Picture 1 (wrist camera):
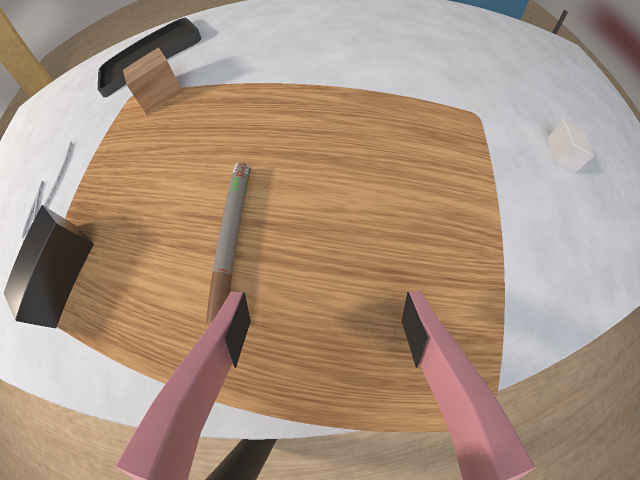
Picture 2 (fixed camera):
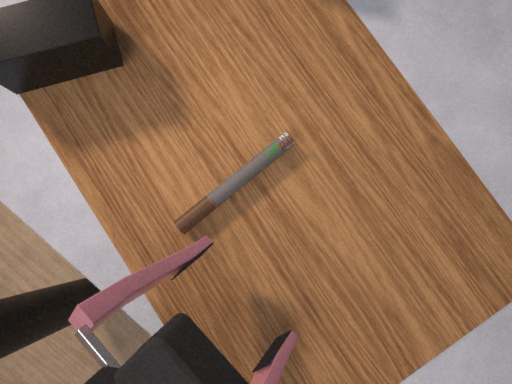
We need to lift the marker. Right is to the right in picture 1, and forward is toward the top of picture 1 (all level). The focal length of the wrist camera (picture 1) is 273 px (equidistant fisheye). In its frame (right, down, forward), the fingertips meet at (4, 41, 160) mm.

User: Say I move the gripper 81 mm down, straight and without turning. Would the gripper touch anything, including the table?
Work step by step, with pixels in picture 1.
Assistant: Path of the gripper's tip: (326, 309) to (326, 317)
Height above the table: 45 mm to -36 mm
After 37 mm, a finger hits the table at (399, 323).
Answer: Yes

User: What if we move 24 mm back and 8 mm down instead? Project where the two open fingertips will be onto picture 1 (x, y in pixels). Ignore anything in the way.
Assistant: (250, 345) and (402, 345)

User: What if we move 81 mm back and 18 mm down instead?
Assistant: (254, 424) and (397, 424)

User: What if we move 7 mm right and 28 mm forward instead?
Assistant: (261, 264) and (411, 263)
